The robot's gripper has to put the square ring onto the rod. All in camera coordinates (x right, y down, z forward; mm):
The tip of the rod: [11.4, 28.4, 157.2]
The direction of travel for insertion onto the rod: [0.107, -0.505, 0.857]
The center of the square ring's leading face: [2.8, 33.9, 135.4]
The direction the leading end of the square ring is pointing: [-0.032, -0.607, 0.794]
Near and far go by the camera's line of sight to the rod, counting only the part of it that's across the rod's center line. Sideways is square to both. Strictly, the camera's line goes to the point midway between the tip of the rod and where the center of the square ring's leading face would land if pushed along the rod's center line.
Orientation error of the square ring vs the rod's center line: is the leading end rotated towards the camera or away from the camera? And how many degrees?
7 degrees towards

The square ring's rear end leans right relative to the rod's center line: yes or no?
yes

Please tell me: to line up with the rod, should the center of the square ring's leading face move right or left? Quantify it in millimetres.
6 mm right

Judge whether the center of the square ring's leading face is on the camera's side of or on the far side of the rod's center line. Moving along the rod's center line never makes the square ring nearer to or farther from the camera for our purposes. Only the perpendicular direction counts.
camera's side
